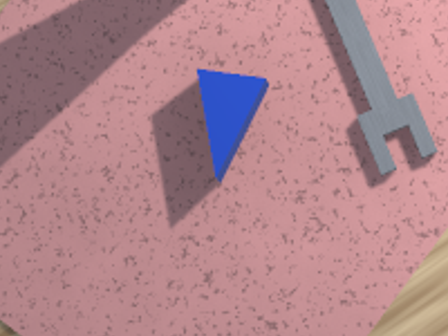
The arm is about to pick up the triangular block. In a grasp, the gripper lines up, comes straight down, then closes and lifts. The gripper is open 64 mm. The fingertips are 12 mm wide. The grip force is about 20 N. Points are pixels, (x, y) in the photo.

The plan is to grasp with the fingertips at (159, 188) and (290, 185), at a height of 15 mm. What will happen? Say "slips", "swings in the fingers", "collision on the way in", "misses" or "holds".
holds
